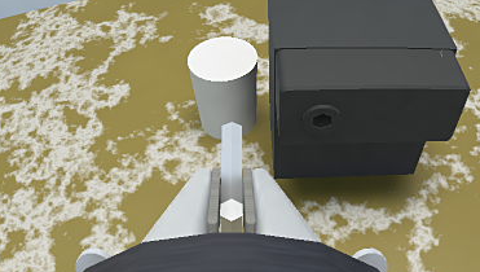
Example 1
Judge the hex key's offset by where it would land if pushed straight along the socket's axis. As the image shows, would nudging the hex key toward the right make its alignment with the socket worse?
No
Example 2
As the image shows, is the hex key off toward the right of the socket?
No
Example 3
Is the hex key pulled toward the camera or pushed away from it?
pulled
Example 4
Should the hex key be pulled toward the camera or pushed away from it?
pushed
